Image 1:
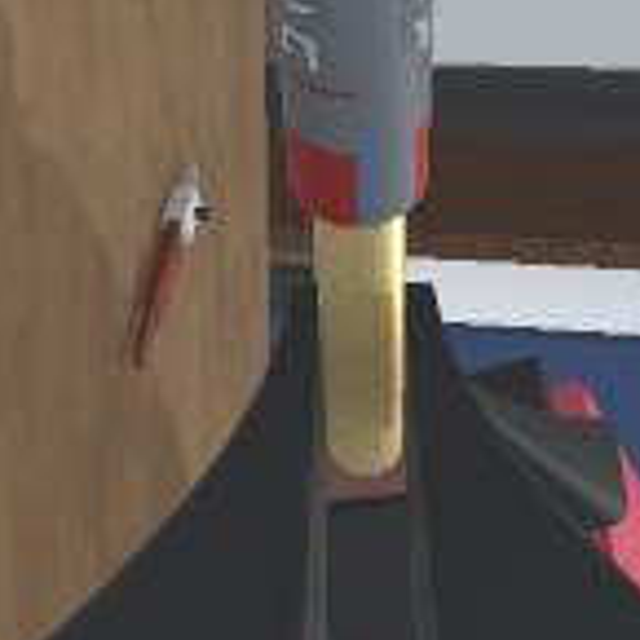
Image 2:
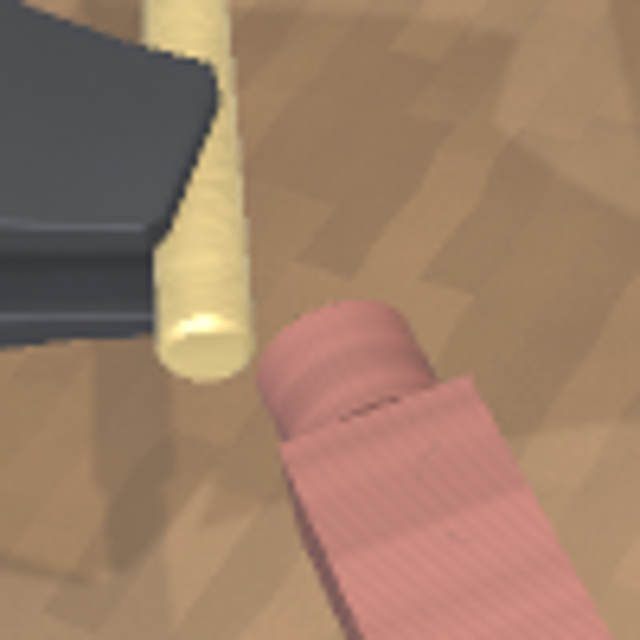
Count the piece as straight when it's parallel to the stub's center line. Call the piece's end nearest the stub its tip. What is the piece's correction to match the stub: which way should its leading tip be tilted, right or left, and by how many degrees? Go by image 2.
Right, 15 degrees
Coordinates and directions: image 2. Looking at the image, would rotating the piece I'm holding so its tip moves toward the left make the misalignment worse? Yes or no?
Yes
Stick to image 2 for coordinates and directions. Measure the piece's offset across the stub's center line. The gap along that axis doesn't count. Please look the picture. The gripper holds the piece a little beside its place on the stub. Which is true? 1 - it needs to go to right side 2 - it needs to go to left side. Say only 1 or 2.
2
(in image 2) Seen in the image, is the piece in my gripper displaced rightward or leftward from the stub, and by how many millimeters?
Rightward, 8.8 mm
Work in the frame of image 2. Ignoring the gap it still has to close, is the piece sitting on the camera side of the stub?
Yes
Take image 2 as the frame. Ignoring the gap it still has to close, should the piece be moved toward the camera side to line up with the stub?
No
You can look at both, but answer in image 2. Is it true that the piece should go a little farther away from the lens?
Yes
